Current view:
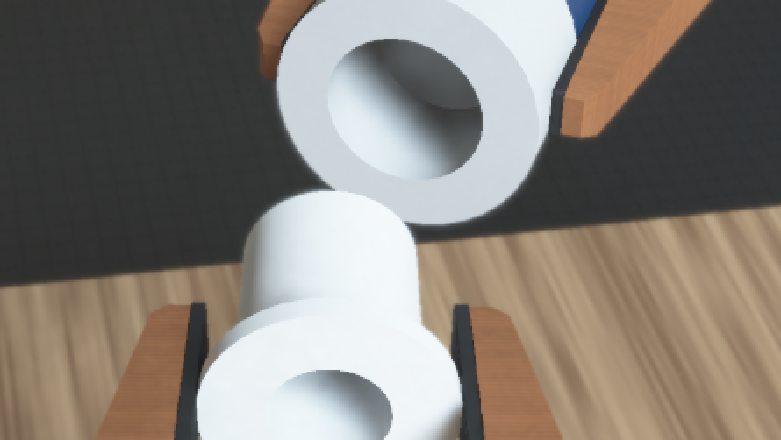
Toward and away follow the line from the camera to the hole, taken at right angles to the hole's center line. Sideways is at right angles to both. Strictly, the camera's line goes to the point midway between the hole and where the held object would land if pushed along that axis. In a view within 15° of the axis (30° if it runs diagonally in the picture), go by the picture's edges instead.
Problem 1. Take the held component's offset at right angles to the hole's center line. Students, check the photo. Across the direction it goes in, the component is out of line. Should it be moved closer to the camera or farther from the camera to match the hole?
Closer
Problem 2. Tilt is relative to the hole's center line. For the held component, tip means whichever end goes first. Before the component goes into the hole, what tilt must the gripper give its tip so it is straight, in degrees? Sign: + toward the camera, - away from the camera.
+10°
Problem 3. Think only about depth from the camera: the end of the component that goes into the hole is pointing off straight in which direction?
Away from the camera
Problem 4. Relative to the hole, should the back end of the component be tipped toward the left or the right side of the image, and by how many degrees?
Toward the left side, 19 degrees
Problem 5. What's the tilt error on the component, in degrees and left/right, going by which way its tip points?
19° left
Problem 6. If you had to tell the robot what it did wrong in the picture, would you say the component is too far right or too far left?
I'd say it's too far right.
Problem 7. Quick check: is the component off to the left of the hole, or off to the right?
It's off to the right.
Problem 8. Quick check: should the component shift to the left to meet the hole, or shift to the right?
It should shift to the left.
